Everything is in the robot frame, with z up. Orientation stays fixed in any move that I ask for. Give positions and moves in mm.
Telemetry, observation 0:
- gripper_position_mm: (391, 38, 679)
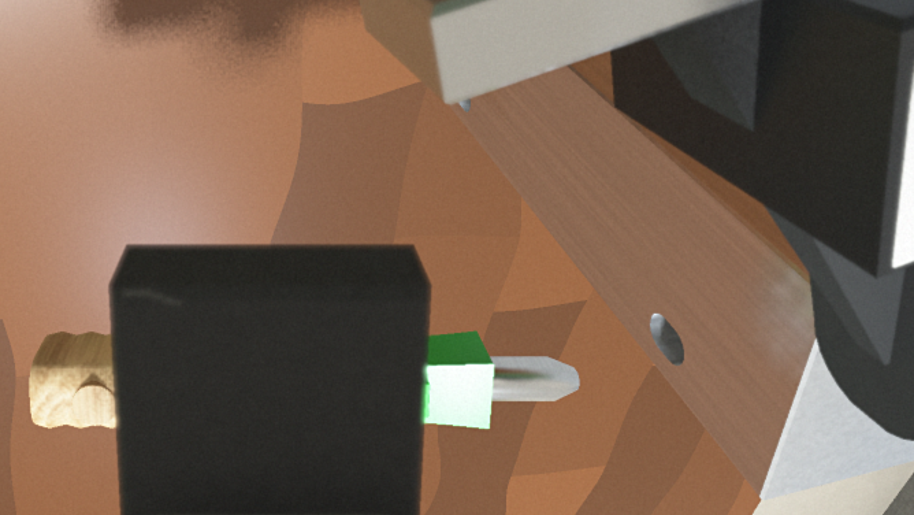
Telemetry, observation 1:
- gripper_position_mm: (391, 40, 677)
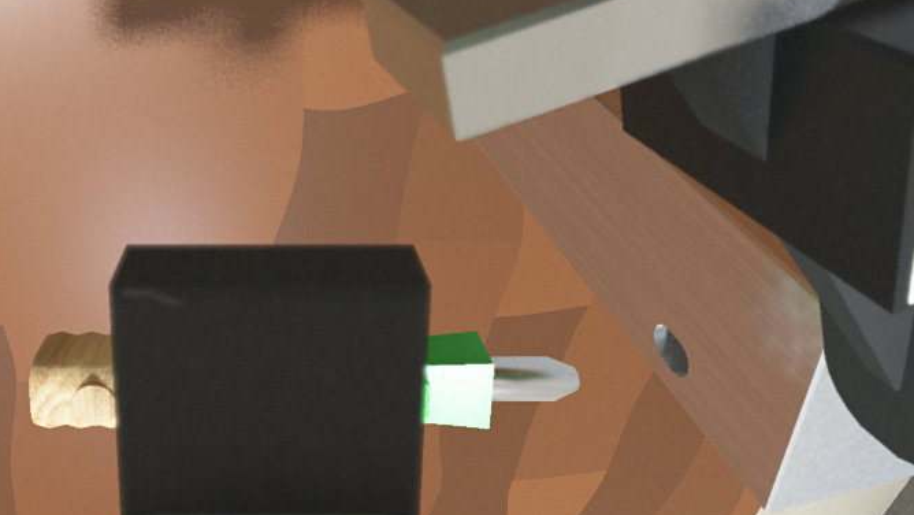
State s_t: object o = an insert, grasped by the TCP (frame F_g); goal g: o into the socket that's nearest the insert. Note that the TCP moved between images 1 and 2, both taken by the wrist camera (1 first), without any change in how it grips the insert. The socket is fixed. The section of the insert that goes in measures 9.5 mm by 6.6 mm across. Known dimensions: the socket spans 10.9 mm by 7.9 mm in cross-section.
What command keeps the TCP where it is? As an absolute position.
(391, 40, 677)
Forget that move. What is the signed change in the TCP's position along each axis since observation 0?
(0, 2, -2)
